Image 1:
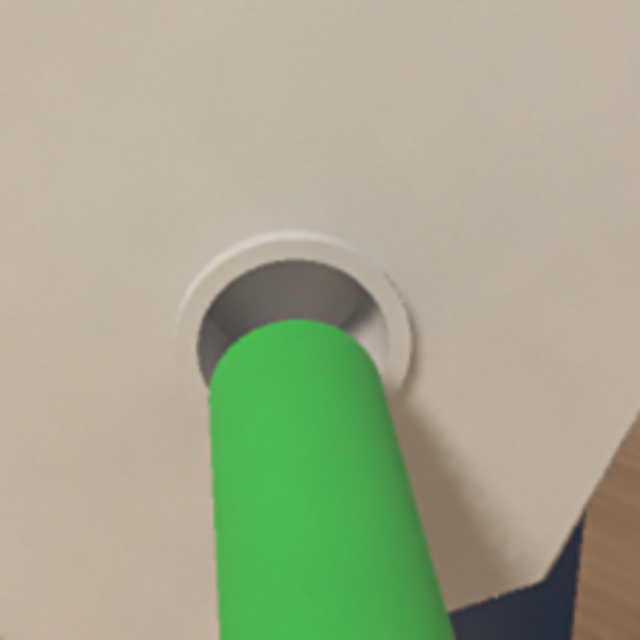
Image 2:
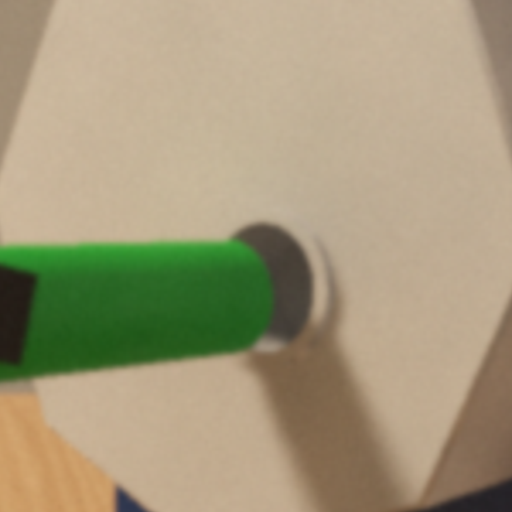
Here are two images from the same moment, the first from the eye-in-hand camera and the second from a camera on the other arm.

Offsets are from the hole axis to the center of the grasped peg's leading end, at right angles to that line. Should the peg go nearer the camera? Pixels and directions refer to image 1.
Yes

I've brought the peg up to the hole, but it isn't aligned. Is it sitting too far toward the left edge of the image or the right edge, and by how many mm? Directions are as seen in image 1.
The left edge, 0.7 mm

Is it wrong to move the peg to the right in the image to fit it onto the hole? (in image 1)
No

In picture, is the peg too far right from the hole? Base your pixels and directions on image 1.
No
